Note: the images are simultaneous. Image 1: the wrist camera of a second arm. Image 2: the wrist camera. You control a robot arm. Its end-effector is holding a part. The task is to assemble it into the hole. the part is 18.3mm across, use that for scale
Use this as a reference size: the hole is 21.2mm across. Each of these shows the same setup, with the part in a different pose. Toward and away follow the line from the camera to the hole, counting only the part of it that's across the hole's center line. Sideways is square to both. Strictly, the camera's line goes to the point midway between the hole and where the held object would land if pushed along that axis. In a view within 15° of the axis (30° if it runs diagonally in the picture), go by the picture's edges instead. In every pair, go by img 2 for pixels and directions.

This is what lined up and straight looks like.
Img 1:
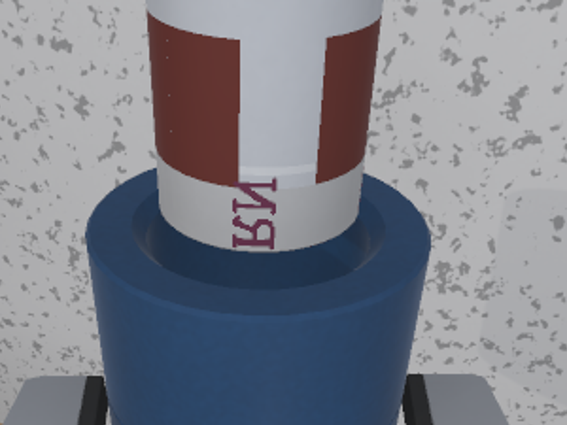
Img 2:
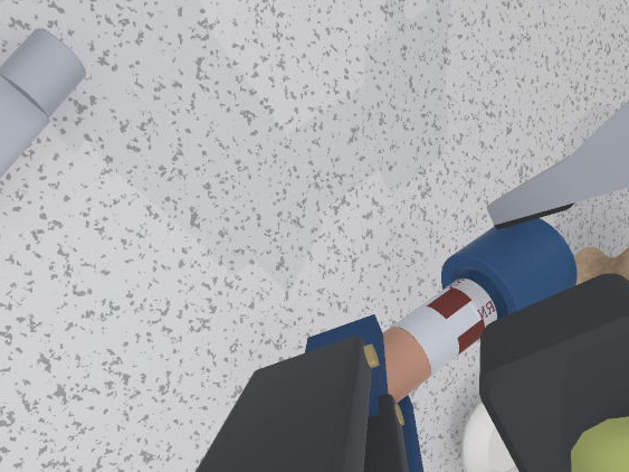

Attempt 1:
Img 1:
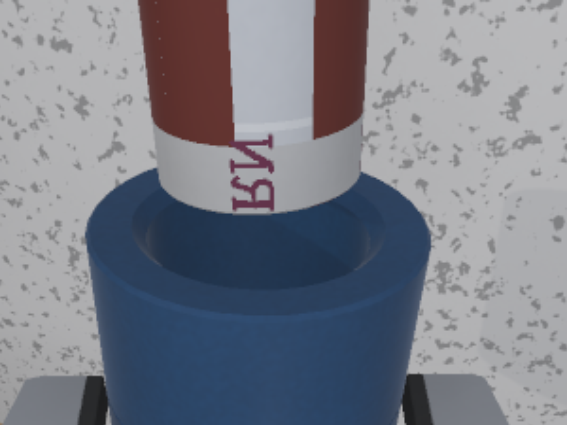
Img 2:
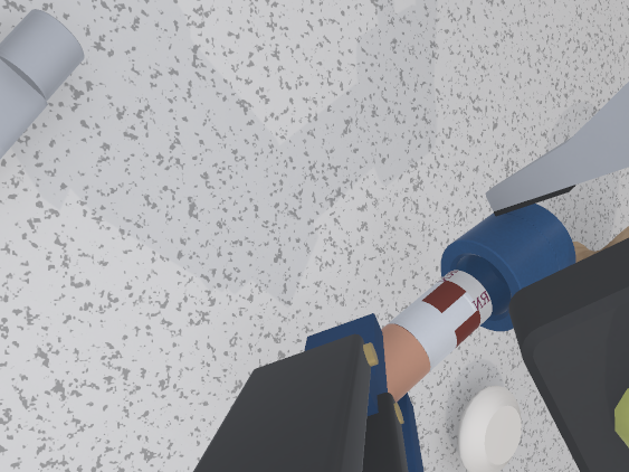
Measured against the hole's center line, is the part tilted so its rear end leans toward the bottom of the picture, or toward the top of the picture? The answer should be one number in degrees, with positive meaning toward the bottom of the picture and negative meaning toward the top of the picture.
+2
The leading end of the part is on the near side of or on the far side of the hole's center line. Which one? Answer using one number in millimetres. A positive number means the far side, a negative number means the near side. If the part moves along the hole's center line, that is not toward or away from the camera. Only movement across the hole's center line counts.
+1.1
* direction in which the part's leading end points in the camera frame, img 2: [0.71, -0.59, 0.39]
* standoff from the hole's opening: 4.1 mm

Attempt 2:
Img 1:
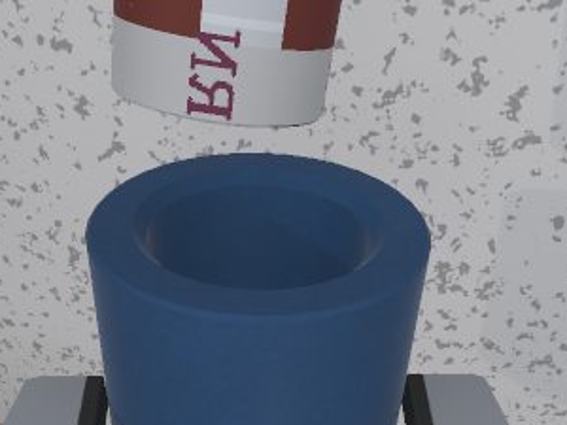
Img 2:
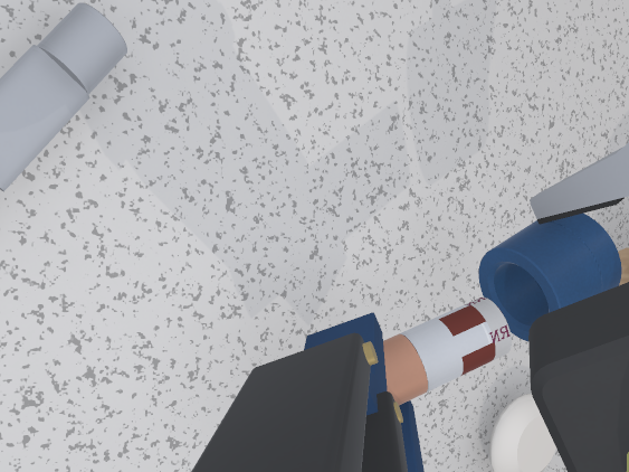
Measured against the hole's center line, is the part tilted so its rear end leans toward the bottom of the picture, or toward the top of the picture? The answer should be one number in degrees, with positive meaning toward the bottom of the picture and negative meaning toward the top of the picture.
-9
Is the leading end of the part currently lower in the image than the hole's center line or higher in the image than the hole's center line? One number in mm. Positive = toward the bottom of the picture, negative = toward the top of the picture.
+2.8
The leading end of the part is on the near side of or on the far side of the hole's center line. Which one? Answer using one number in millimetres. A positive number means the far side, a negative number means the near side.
+3.3
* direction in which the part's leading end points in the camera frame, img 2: [0.89, -0.39, 0.25]
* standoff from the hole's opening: 10.0 mm

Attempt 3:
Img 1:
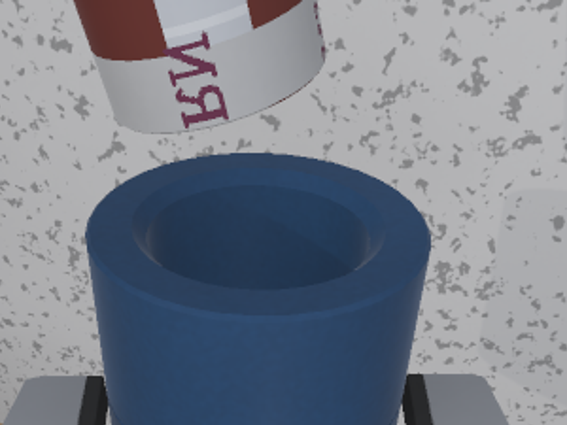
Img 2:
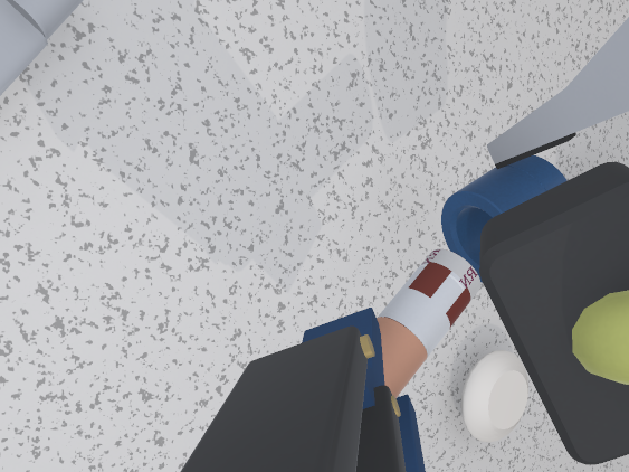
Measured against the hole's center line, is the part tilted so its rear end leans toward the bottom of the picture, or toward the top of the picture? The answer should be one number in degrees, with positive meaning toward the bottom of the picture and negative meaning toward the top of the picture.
+14
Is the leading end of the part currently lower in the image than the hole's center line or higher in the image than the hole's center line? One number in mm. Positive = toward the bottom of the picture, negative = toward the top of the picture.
+3.3
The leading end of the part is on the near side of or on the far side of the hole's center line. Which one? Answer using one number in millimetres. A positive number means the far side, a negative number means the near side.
+1.7
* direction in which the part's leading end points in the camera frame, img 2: [0.60, -0.73, 0.32]
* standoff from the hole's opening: 11.8 mm

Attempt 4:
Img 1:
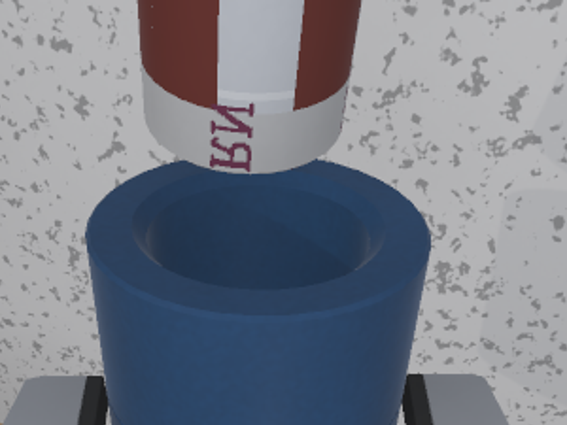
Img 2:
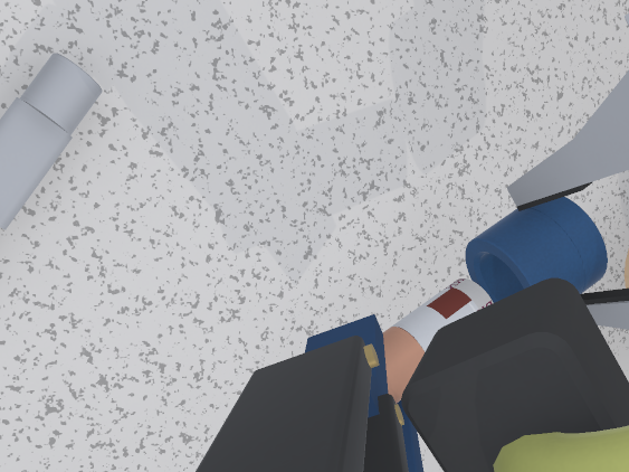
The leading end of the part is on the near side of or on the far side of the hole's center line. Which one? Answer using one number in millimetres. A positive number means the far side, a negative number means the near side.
+6.1
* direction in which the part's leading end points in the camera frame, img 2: [0.75, -0.53, 0.39]
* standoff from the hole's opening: 7.3 mm

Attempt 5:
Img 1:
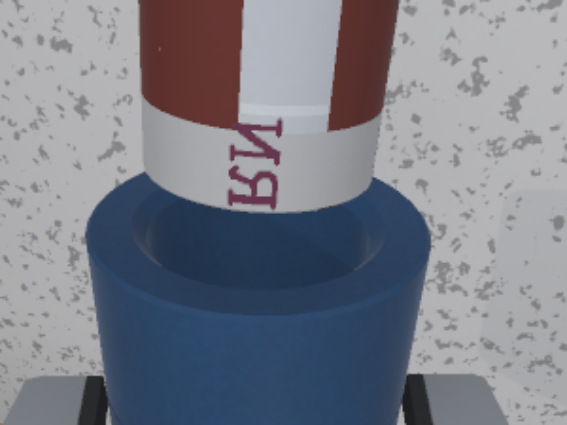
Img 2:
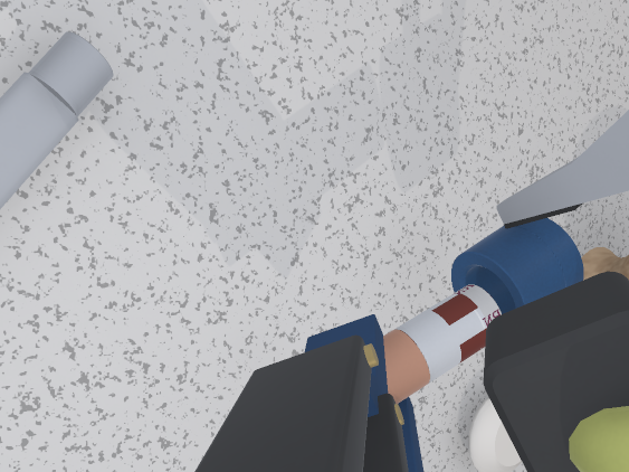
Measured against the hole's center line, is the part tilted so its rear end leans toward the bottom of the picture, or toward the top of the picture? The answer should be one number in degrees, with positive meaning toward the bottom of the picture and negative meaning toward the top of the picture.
-3
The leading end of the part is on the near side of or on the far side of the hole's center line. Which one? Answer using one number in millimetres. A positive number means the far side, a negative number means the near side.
-6.4
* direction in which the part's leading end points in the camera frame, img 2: [0.81, -0.49, 0.32]
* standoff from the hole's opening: 8.0 mm
